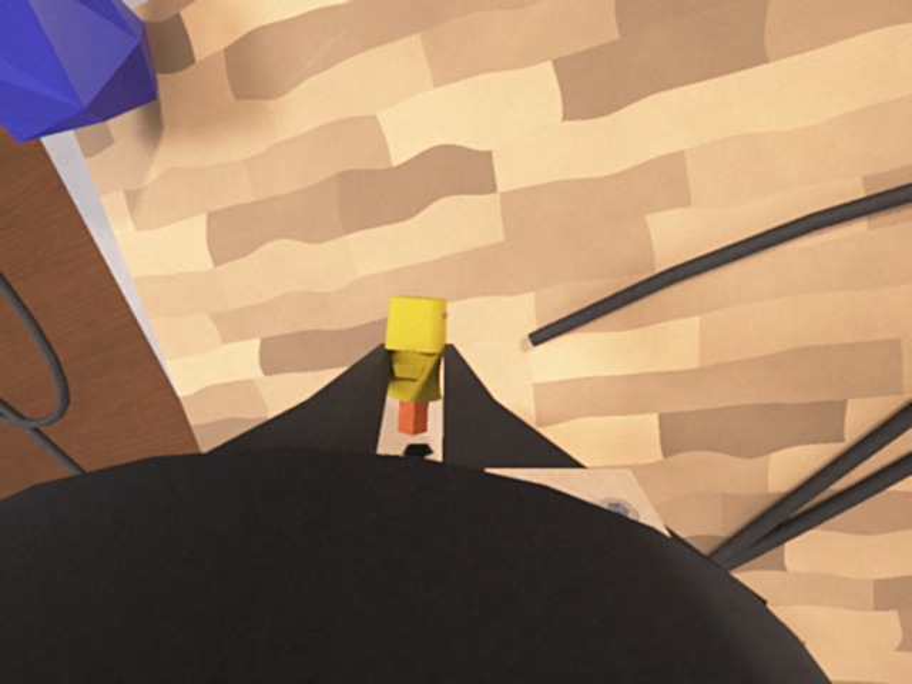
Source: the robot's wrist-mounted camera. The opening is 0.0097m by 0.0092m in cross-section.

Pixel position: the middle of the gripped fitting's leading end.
[412, 430]
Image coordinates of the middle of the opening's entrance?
[418, 450]
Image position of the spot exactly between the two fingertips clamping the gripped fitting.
[417, 355]
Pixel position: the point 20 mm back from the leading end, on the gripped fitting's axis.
[415, 365]
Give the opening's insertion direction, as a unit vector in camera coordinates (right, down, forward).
[-0.02, 0.95, 0.30]
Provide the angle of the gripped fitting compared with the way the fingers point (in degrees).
104
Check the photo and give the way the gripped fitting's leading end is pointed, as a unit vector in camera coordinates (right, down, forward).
[-0.06, 0.99, 0.14]
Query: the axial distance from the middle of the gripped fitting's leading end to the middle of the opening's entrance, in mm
7.5
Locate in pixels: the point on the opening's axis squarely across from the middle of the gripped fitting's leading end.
[418, 428]
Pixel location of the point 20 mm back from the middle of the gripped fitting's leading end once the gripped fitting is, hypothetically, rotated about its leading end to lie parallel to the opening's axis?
[411, 368]
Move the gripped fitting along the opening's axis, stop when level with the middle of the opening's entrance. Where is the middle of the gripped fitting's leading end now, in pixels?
[412, 452]
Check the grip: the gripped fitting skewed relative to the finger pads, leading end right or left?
Left
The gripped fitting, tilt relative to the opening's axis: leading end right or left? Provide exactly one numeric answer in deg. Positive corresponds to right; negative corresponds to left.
-3
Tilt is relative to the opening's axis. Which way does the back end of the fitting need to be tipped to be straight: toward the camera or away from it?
The back end needs to be tipped toward the camera.
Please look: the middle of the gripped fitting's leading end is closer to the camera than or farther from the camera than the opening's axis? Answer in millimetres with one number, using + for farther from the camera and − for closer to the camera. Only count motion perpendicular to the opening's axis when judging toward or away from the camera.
-1.0
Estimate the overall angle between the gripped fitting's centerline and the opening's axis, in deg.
10
